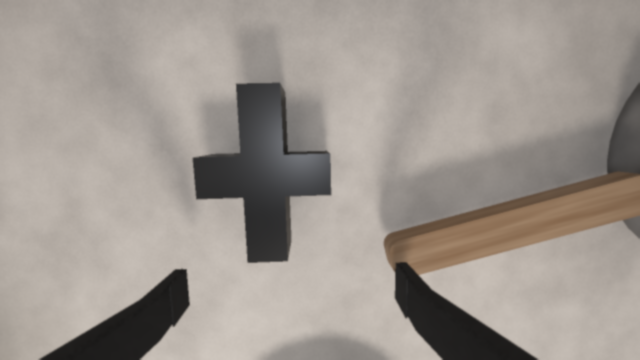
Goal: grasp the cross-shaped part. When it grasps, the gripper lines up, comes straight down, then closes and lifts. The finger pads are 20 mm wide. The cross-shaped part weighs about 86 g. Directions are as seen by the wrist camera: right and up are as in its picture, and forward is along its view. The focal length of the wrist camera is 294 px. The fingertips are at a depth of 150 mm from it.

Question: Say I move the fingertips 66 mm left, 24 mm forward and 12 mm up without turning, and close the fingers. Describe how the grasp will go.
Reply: A finger hits the cross-shaped part on the way in.

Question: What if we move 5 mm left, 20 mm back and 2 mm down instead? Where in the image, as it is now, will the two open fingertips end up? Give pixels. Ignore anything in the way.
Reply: [156, 309] and [395, 301]

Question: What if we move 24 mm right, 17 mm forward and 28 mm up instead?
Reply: [244, 226] and [428, 221]

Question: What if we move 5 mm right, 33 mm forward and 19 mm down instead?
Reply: [220, 298] and [389, 292]

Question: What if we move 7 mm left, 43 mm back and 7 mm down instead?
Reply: [116, 350] and [407, 338]

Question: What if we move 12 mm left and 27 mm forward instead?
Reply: [189, 270] and [364, 265]

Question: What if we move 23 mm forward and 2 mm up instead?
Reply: [205, 270] and [384, 264]

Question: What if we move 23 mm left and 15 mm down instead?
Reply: [142, 315] and [349, 308]
